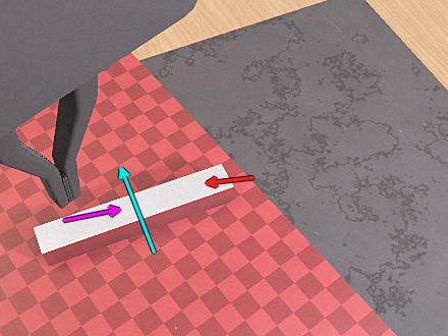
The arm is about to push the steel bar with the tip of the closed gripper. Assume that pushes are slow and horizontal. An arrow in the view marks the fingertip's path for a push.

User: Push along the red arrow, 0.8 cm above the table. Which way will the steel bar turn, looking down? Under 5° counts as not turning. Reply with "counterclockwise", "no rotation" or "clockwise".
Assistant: no rotation
